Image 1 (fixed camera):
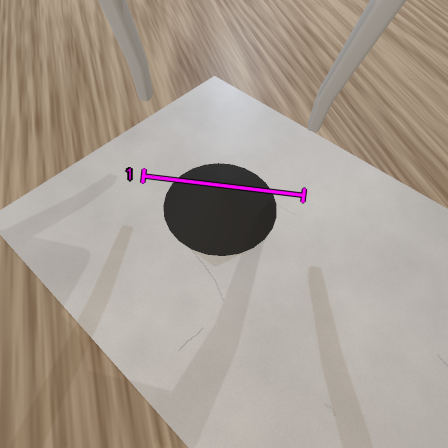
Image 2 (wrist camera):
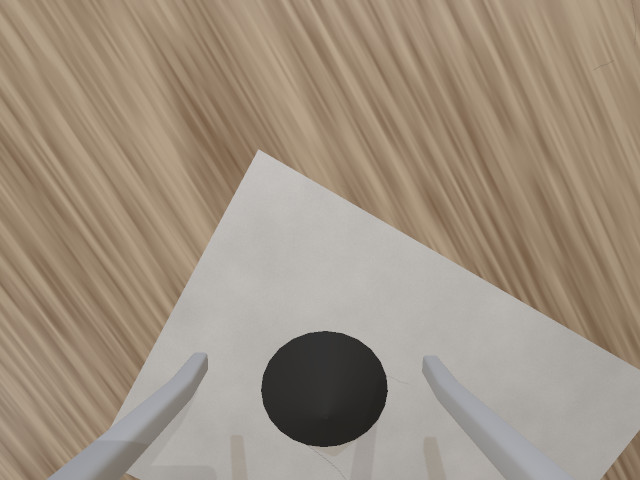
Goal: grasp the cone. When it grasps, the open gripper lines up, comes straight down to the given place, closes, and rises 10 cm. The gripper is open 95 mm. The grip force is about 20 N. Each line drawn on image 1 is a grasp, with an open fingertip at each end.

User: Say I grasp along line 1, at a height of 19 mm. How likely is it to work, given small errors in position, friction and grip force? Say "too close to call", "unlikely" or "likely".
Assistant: unlikely
